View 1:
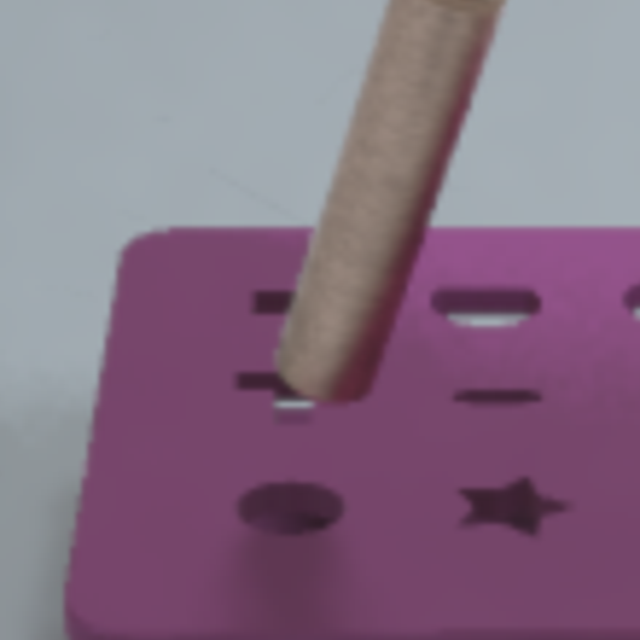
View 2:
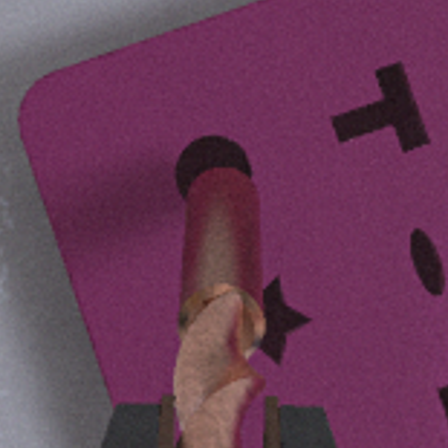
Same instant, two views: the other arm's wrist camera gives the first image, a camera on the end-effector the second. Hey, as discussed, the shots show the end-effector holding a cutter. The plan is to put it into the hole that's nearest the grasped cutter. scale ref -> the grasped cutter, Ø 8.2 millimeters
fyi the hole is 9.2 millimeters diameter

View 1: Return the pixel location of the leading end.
[322, 378]

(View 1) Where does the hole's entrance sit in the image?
[290, 507]

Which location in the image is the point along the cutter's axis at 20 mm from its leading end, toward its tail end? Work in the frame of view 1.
[390, 172]

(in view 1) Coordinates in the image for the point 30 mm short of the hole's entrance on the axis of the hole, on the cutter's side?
[284, 164]

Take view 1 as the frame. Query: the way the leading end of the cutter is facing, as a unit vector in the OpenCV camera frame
[-0.28, 0.70, 0.66]

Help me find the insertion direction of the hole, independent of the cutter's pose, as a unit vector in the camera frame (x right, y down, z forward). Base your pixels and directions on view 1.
[-0.01, 0.84, 0.54]

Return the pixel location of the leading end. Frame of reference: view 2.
[223, 199]

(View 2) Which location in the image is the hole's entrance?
[213, 173]

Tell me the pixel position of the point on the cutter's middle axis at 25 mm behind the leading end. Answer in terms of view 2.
[221, 281]

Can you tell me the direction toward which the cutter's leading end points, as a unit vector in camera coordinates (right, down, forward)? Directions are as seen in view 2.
[0.01, -0.21, 0.98]

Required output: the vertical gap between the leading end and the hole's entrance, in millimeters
12

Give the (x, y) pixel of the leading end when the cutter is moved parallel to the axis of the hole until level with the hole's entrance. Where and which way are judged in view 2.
[214, 198]

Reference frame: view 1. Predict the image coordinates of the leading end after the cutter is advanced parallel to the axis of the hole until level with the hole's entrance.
[323, 512]

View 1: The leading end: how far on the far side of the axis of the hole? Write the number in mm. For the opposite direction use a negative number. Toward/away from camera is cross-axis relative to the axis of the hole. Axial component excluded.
-1

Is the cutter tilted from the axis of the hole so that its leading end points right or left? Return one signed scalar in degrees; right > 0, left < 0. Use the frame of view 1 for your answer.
-15.3

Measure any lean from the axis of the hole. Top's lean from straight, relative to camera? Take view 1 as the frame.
11.1° toward the camera.
